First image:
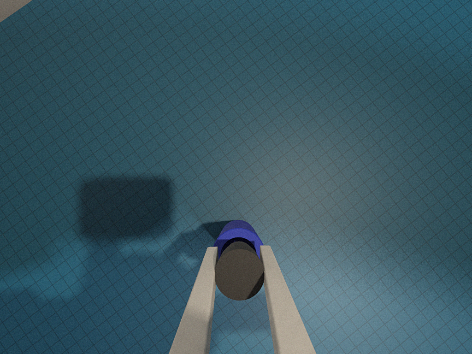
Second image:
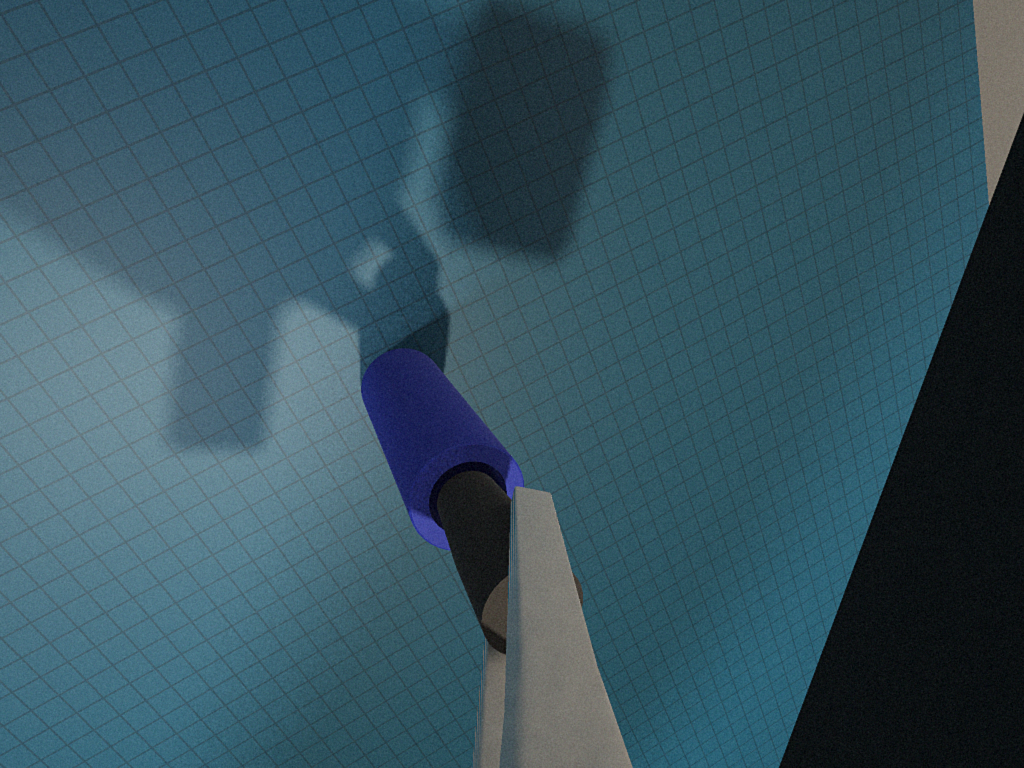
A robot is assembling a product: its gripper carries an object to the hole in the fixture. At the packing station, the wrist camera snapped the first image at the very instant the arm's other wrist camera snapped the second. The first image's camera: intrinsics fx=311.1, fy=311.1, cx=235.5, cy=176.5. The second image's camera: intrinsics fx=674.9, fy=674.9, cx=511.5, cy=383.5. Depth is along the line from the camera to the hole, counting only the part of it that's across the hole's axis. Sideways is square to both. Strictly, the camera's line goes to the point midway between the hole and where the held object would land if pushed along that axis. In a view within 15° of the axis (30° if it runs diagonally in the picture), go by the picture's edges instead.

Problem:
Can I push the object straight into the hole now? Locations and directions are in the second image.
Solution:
Yes. It's lined up and straight, so slide it straight in.
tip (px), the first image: (239,255)
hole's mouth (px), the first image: (238,255)
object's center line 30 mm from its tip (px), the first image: (239,269)
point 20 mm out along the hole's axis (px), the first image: (238,264)
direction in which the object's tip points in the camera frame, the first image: [0.01, 0.09, 1.00]
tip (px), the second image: (468,499)
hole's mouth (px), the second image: (468,498)
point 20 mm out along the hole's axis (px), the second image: (499,550)
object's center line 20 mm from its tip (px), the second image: (498,551)
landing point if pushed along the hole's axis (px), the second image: (467,499)
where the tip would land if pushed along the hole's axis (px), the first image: (239,255)
